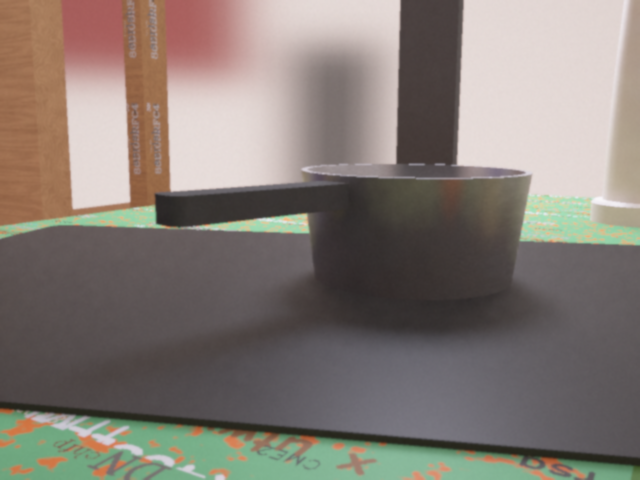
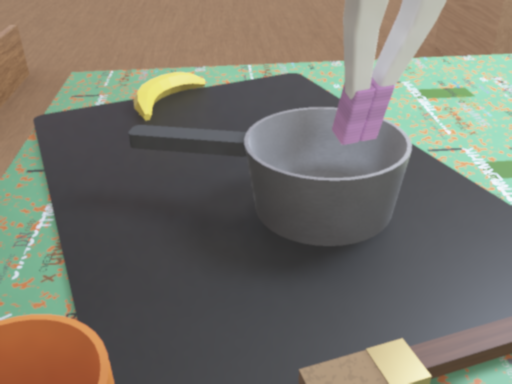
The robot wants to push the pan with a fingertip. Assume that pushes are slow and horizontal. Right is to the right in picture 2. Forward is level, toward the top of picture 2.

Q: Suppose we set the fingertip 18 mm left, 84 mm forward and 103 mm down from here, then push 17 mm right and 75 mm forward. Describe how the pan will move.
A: It slides along with almost no turn.
